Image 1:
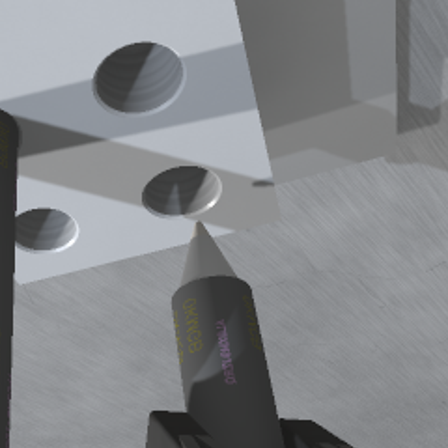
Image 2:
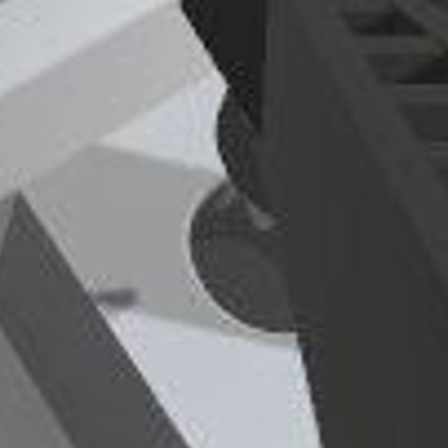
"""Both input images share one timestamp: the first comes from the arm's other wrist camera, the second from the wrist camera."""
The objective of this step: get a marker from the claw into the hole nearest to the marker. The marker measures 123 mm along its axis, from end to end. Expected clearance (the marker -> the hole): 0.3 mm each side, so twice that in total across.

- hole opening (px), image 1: [181, 193]
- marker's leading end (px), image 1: [198, 223]
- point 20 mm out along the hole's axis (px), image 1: [190, 259]
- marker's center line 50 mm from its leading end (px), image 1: [232, 420]
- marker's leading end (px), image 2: [261, 222]
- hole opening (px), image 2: [268, 249]
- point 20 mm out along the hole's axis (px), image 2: [312, 184]
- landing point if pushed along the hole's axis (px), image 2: [242, 251]
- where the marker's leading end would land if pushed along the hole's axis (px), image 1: [193, 194]

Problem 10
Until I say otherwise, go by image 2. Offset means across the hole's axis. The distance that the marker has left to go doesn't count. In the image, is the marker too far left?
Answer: Yes

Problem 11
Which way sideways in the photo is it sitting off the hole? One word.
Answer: left
